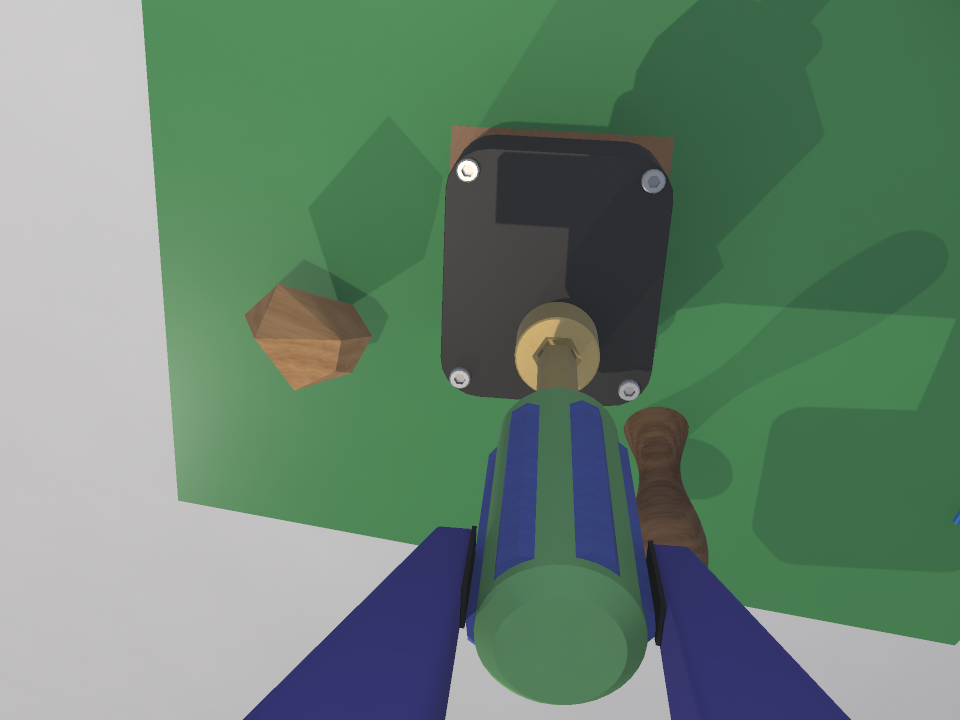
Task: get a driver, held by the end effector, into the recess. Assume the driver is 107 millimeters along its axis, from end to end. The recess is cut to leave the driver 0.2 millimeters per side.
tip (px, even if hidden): [557, 359]
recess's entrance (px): [557, 357]
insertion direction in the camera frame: [0.08, -0.37, 0.92]
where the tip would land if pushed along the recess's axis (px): [557, 357]
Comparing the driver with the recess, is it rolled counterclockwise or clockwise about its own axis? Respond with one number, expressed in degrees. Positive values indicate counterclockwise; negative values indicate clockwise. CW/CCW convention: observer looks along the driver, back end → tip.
0
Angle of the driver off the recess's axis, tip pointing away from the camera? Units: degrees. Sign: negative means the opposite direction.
0
